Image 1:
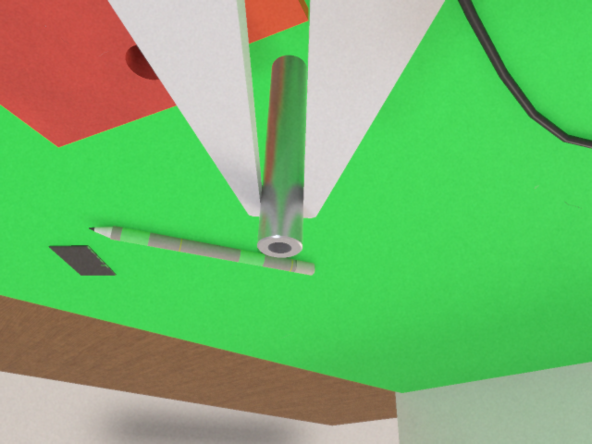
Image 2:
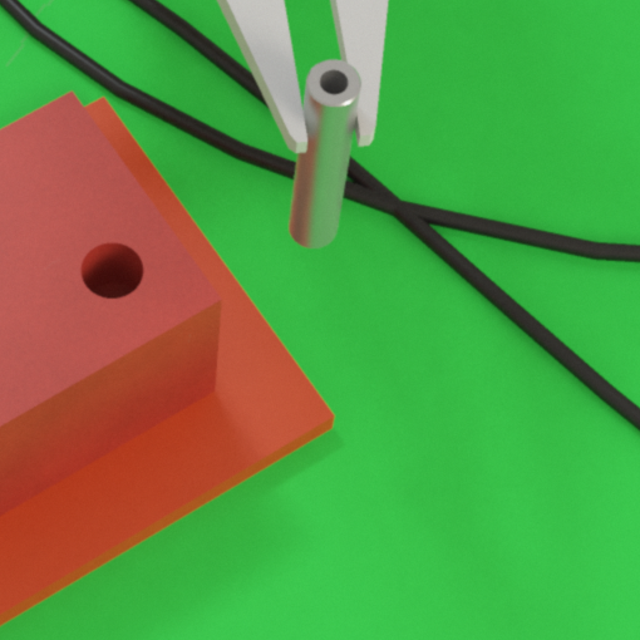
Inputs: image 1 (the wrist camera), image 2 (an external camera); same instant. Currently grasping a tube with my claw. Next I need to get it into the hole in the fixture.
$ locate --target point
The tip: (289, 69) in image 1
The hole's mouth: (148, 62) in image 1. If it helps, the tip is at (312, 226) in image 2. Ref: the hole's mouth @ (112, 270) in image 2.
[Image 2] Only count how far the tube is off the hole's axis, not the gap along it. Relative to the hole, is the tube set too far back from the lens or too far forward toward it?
Too far back from the lens, 9.5 mm.
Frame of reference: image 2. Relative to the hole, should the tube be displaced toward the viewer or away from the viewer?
Toward the viewer
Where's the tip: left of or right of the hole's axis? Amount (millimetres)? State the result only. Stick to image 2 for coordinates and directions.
36.2 mm right
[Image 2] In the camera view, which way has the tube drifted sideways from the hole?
To the right
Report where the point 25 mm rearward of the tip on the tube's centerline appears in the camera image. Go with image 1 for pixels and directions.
(285, 146)
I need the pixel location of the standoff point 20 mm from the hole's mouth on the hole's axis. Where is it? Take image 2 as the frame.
(111, 219)
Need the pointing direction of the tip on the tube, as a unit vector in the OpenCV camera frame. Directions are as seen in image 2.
[0.00, 0.42, 0.91]
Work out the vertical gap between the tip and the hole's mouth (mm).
4.0
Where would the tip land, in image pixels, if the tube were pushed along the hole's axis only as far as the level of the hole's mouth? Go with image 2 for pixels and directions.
(311, 236)
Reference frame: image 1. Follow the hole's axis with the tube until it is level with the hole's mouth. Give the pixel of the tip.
(289, 58)
